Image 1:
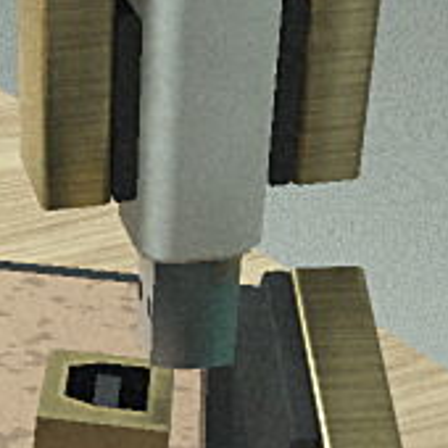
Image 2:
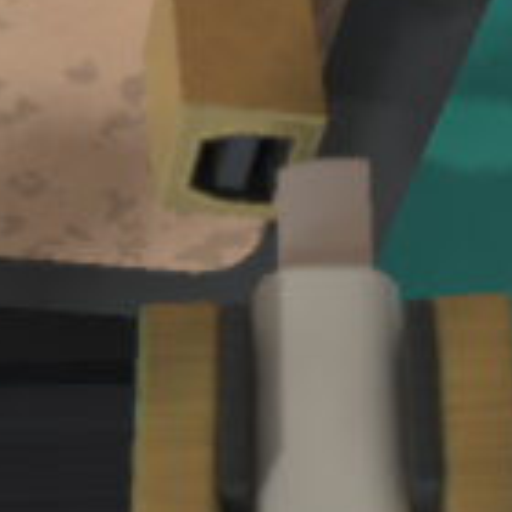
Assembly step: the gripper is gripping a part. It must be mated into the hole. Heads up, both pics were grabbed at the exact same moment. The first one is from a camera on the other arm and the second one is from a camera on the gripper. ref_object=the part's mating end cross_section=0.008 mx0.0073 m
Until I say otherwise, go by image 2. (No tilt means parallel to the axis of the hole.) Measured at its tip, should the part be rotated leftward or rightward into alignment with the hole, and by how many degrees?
Leftward, 5°
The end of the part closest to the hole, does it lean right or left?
It leans right.
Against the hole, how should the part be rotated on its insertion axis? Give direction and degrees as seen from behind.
Clockwise 16°
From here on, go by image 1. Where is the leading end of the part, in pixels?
(182, 348)
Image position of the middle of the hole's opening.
(107, 385)
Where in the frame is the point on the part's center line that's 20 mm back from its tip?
(193, 146)
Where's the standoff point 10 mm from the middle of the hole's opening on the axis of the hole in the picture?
(118, 288)
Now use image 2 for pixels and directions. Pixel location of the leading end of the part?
(323, 190)
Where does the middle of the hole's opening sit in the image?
(238, 168)
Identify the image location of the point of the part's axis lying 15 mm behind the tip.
(327, 341)
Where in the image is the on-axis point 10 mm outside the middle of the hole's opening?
(249, 261)
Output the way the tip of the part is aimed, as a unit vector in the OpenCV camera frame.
[-0.01, -0.87, 0.50]
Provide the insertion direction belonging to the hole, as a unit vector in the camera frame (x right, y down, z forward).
[-0.10, -0.85, 0.52]
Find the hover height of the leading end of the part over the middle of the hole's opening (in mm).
3.5
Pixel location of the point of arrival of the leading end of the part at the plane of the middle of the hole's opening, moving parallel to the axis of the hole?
(318, 158)
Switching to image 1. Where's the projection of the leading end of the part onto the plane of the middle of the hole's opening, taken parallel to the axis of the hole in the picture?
(177, 381)
